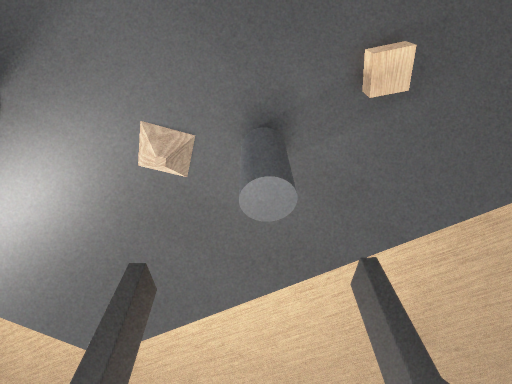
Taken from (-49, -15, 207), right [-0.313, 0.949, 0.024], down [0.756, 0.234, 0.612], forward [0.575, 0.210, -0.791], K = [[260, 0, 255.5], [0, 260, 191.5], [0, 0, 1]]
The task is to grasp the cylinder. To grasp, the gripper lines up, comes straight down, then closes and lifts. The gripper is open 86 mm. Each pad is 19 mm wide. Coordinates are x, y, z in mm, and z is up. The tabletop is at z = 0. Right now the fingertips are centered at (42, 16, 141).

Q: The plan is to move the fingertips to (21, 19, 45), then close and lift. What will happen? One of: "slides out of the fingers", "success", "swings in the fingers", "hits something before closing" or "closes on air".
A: closes on air

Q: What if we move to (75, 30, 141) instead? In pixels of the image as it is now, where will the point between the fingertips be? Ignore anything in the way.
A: (260, 316)

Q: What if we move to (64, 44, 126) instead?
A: (290, 283)
